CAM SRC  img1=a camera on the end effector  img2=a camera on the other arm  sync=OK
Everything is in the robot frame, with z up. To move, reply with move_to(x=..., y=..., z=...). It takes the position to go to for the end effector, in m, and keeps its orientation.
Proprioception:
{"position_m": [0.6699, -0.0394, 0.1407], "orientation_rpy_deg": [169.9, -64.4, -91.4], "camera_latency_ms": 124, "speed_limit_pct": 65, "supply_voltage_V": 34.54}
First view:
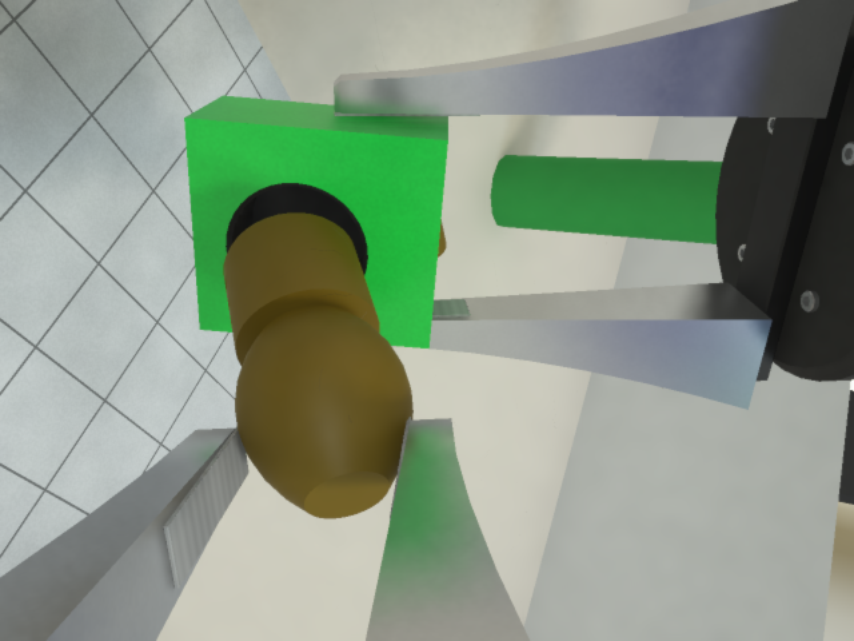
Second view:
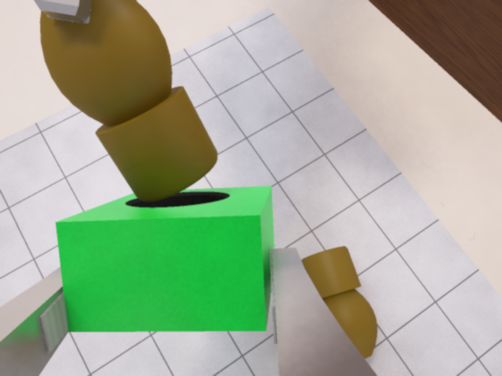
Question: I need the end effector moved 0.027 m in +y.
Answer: move_to(x=0.6699, y=-0.0124, z=0.1407)
